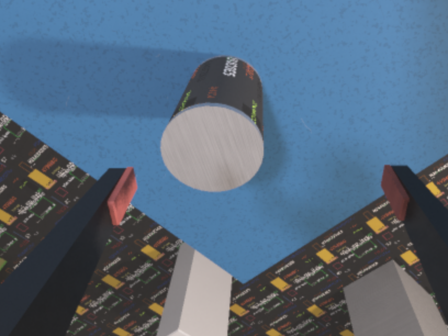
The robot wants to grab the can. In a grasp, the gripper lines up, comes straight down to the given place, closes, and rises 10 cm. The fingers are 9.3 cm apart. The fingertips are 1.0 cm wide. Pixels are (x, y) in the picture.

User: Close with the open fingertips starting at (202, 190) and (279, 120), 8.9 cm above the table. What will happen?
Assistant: It slips out as the fingers close.
